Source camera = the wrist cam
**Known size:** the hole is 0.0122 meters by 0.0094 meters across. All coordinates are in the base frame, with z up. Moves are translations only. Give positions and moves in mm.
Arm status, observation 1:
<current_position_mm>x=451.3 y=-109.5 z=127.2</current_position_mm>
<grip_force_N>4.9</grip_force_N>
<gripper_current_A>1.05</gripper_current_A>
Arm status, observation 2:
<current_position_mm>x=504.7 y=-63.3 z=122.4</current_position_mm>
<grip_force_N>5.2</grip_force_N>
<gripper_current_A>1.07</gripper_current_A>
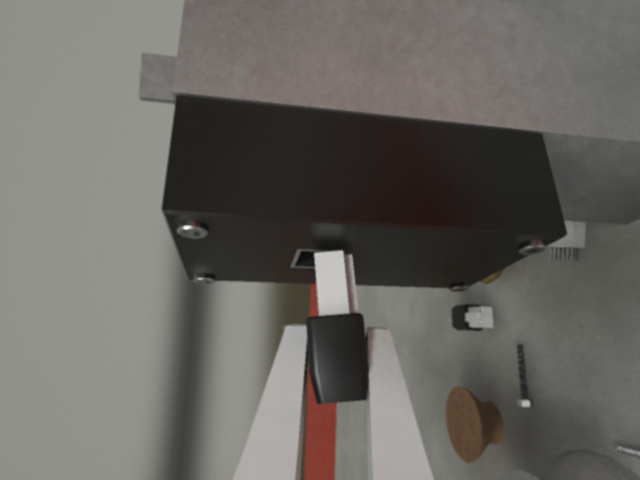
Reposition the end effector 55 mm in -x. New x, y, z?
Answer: x=449.7 y=-63.3 z=122.4

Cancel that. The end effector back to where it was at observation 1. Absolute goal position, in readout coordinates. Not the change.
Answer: x=451.3 y=-109.5 z=127.2
